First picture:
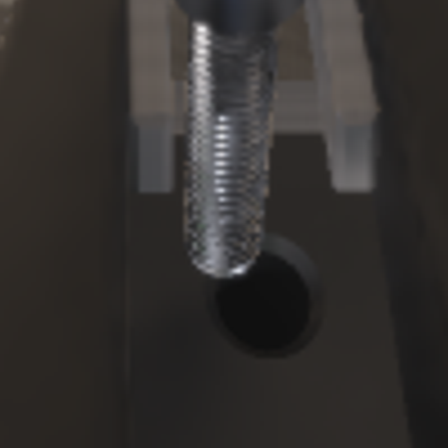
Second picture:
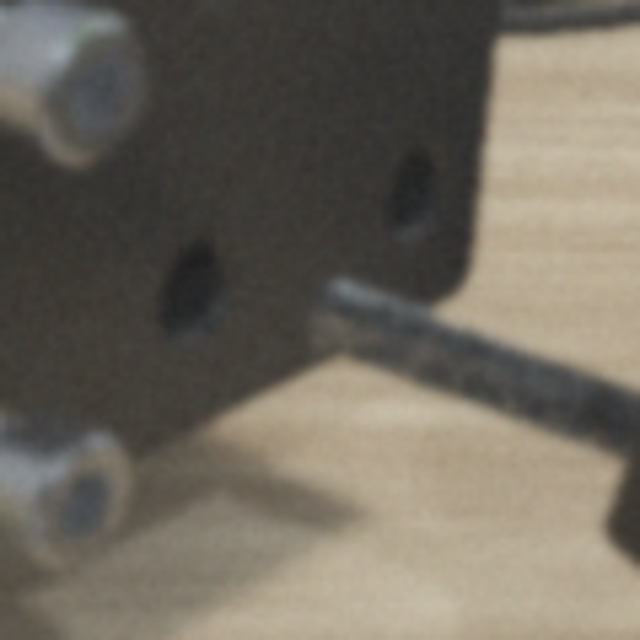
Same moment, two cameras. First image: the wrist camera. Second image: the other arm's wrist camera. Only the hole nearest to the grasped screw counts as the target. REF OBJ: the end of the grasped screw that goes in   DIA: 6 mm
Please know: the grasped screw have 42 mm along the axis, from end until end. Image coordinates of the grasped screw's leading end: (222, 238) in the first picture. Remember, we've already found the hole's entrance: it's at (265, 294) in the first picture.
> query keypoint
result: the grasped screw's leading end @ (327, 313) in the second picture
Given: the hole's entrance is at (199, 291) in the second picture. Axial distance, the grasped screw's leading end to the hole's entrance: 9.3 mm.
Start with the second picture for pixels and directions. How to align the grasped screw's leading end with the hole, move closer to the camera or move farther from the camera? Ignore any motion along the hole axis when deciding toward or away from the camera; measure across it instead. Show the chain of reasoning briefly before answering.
The second picture: tip at (327, 313), hole at (199, 291)
The first picture: tip at (222, 238), hole at (265, 294)
Let g be the gap along the axis, d the offset away from the second picture's camera, and s the offset downward in the second picture
s ≈ -2.3 mm
In the second picture it looks 9.9 mm out along the axis: 0.81 g + 0.59 d = 9.9
In the first picture it looks -4.2 mm across the axis (right is positive): -0.99 d + 0.13 s = -4.2
Solving: g = 9.4 mm, d = 3.9 mm
Answer: closer
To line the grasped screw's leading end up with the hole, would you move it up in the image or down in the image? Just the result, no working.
down
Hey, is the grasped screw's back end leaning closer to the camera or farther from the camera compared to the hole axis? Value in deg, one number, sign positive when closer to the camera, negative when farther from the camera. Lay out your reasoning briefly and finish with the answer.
If it were straight, the grasped screw would be seen about 57° from end-on
It's seen about 62° from end-on
Its back end leans 62 - 57 = 5° farther from the camera, so its tip points closer to the camera
Answer: -5
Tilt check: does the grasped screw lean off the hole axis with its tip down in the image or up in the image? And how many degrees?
down, 3°
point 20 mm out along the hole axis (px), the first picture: (305, 170)
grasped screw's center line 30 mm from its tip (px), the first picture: (234, 20)
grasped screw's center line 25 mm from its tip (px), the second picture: (607, 416)
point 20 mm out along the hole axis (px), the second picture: (399, 377)
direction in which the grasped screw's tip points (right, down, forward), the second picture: [-0.87, -0.29, 0.40]
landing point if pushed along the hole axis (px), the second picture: (238, 275)
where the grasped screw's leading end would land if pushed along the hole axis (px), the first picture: (206, 293)
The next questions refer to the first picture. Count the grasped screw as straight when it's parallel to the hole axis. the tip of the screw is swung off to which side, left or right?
right
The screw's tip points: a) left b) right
b
